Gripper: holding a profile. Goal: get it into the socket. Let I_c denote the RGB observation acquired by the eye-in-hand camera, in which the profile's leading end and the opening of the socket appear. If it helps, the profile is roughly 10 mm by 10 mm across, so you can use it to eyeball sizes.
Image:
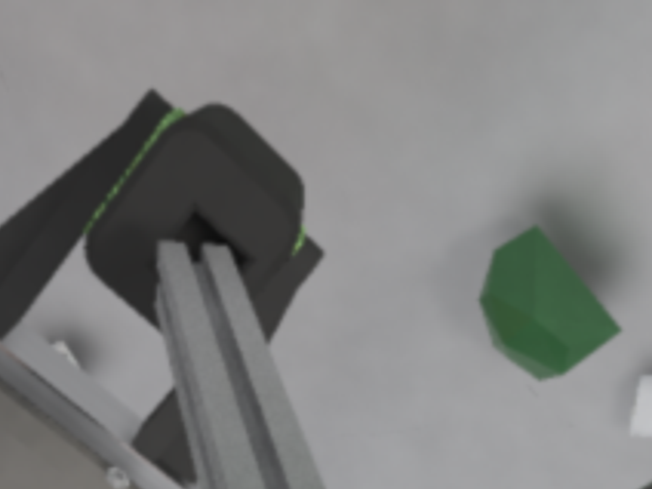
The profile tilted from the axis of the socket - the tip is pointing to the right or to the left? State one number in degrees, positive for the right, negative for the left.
-12
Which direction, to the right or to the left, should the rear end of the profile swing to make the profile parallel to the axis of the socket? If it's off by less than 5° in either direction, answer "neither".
Left
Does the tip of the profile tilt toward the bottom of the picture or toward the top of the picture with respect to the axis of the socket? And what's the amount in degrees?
Up, 12°
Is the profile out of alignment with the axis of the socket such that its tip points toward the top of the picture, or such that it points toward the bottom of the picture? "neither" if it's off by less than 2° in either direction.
Up
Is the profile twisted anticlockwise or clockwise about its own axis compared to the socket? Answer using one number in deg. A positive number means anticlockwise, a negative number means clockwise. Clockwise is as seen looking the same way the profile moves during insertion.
35
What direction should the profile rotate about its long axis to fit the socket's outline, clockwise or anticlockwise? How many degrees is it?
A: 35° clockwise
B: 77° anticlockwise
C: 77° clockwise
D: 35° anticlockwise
A
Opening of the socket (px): (200,262)
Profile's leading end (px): (191,277)
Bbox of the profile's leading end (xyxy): [155, 240, 227, 312]
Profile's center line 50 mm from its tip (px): (245,447)
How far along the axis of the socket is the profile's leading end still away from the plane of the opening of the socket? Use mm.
Can't tell exactly when looking along the axis: roughly 0 to 17 mm. A side view would settle it.
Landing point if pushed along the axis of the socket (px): (199,262)
